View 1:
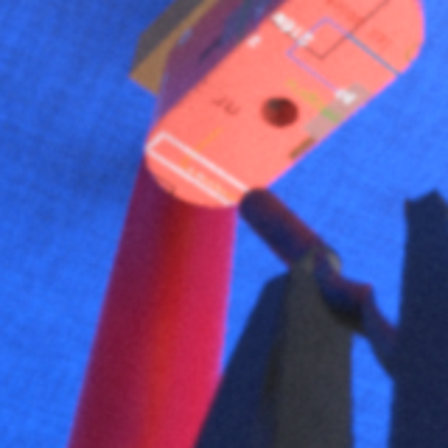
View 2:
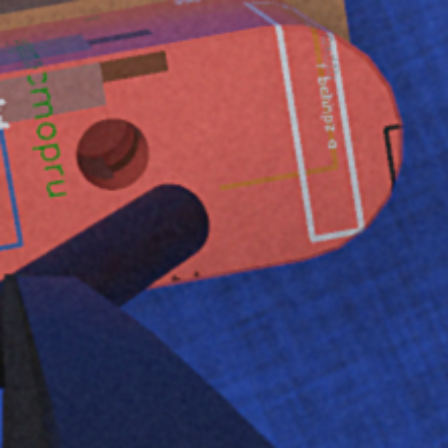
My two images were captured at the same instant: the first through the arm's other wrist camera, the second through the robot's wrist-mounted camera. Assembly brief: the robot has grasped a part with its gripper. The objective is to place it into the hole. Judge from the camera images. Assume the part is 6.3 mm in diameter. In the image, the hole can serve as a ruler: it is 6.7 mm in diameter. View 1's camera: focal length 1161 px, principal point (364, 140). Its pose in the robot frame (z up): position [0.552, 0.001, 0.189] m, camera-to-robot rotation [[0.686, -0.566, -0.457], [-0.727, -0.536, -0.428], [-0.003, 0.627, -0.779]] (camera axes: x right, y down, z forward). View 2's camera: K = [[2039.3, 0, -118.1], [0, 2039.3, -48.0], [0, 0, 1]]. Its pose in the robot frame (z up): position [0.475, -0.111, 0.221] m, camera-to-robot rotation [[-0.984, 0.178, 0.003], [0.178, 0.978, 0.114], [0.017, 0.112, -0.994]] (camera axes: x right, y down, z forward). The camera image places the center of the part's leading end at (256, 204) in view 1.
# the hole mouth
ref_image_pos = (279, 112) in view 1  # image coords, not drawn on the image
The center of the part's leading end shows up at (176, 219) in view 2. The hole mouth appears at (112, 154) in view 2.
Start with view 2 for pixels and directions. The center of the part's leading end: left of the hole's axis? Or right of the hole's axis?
Right

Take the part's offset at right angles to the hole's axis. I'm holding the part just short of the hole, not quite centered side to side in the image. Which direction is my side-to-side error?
Rightward.
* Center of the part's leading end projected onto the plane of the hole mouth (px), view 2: (138, 161)
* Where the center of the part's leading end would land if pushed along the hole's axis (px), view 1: (266, 116)
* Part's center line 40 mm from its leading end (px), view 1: (359, 308)
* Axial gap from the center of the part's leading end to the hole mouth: 21.7 mm

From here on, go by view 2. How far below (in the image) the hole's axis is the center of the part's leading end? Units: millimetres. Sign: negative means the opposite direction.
0.7
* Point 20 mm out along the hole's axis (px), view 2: (144, 205)
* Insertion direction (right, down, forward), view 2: [-0.02, -0.11, 0.99]

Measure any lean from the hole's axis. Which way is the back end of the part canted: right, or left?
It's canted left.

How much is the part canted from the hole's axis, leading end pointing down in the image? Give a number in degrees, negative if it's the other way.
-3
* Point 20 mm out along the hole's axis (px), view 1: (271, 193)
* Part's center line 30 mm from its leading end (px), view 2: (5, 330)

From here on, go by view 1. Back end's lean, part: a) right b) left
a

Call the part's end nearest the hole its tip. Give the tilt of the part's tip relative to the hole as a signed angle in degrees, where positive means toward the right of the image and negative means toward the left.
-20°
